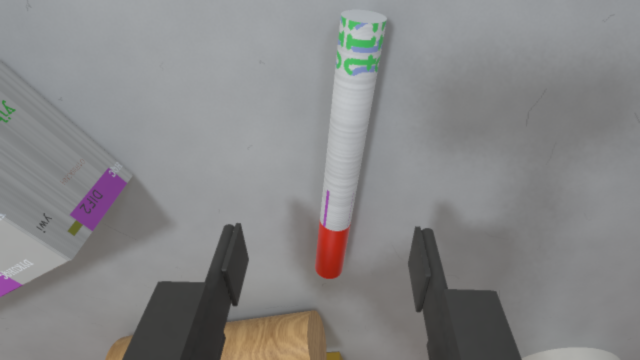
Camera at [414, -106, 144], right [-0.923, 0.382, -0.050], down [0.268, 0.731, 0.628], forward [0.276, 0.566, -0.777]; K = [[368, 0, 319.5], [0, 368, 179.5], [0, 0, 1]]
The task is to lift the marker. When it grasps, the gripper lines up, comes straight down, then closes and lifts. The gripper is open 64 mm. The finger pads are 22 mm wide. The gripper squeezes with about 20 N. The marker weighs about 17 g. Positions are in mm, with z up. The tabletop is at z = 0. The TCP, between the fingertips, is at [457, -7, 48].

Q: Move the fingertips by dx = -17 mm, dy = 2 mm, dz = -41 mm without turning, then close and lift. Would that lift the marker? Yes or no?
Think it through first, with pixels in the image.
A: Open fingertips: [296, 169] and [435, 171]
Their height above the table: 8 mm
Way in: clear.
The fingers overlap it by 8 mm from their tips.
Width at the pads: 15 mm
Once gripped, the pads press on it about 5° from head-on.
Weight: about 17 g
Center of mass: [341, 174], 2 mm horizontally from the middle of where it's gripped
The pads can hold that.
Answer: Yes

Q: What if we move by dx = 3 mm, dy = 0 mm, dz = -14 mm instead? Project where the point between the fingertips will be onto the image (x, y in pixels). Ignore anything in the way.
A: [321, 219]

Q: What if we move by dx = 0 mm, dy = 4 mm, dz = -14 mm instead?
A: [331, 223]

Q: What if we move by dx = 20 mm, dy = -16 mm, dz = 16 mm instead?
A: [254, 260]
